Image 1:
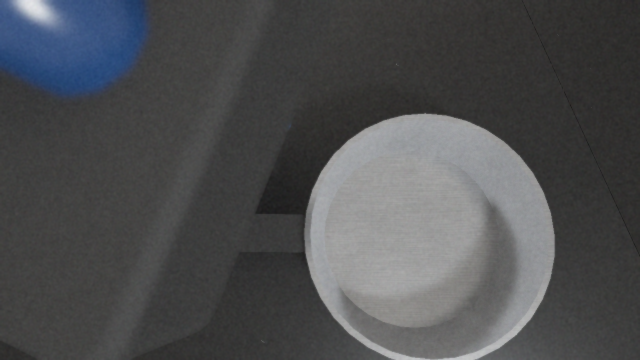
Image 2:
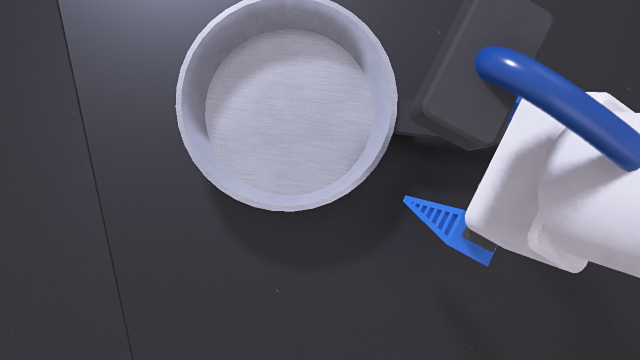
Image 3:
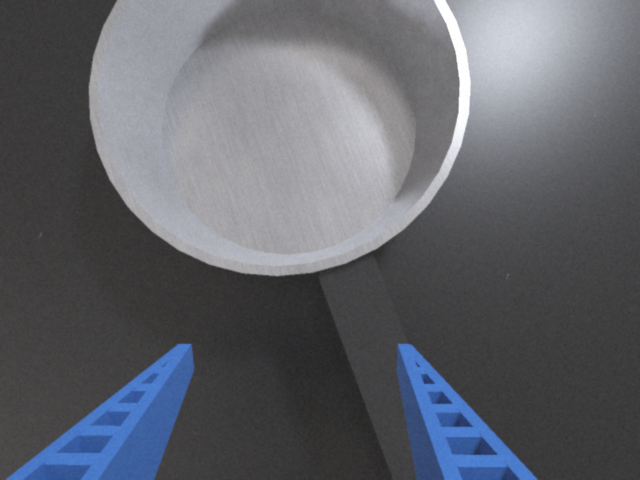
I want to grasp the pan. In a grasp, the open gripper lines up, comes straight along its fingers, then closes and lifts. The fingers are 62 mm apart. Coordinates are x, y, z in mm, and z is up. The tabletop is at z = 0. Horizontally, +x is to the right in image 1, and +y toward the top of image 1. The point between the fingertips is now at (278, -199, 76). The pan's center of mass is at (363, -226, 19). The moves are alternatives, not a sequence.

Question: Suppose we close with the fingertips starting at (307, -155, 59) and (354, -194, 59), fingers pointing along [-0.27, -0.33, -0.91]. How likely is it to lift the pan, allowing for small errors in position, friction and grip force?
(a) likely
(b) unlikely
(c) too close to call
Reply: b

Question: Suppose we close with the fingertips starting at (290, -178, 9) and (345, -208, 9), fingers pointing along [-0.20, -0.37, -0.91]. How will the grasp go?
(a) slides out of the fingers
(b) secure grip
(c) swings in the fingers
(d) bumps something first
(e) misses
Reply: c

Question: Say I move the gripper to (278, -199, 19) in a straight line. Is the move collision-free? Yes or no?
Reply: No

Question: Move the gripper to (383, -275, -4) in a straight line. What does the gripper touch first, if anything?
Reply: The pan
